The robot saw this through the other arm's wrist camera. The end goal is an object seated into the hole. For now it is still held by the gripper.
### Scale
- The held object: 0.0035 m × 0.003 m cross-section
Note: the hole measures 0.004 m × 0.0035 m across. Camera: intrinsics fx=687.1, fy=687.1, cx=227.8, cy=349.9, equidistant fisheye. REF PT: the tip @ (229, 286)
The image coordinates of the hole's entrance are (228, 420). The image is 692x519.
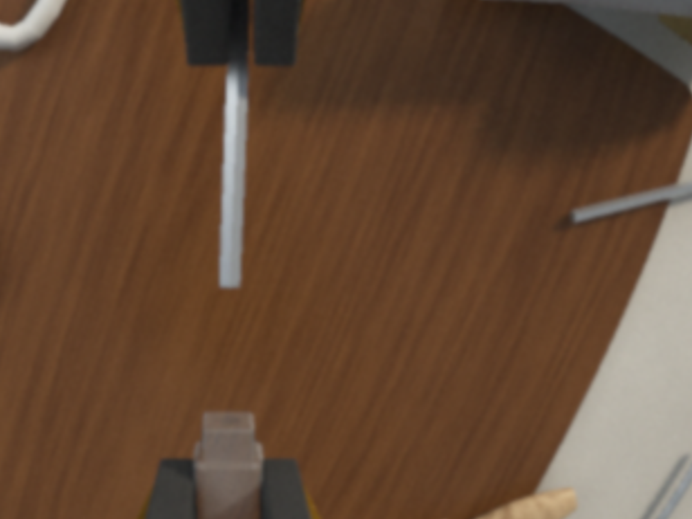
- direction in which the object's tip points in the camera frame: [-0.04, 0.97, 0.25]
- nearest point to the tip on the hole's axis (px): (228, 289)
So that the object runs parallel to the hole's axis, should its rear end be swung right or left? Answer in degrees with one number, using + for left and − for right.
2
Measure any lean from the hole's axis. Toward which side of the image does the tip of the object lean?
Left
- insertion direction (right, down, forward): [0.00, 0.97, 0.25]
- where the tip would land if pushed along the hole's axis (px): (229, 414)
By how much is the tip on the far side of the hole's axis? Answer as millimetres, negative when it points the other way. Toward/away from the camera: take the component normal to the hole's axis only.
2.6
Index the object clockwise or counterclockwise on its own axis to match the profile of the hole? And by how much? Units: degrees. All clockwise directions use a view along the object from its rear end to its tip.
Hard to tell from this view: somewhere between 5° clockwise and 41° counterclockwise. A closer look or another angle would help.
